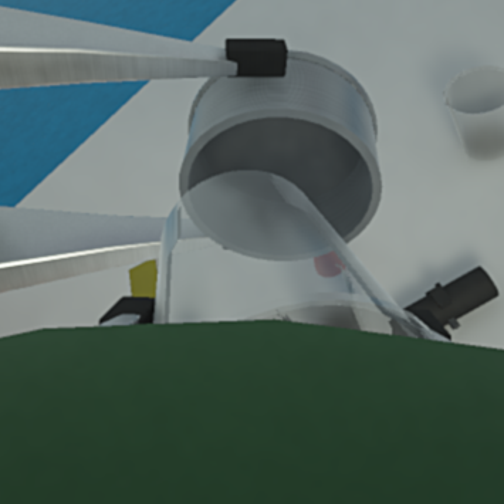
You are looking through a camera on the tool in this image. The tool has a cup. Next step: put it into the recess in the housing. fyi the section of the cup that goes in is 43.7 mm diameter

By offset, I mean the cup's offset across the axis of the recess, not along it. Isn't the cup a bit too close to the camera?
No
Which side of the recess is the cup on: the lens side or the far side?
the far side
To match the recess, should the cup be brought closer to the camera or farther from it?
Closer
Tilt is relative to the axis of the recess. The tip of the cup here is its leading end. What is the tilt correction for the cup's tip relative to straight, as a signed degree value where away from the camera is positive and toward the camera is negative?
-16°
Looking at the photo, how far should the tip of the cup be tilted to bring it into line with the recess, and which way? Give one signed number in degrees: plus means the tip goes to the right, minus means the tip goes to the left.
14°
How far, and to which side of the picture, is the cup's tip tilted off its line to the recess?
14° to the left
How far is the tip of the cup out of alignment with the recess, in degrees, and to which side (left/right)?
14 degrees, left
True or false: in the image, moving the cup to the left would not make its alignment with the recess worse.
False
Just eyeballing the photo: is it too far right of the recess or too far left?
It's too far left.
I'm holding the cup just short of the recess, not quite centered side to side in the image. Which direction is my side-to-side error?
Leftward.
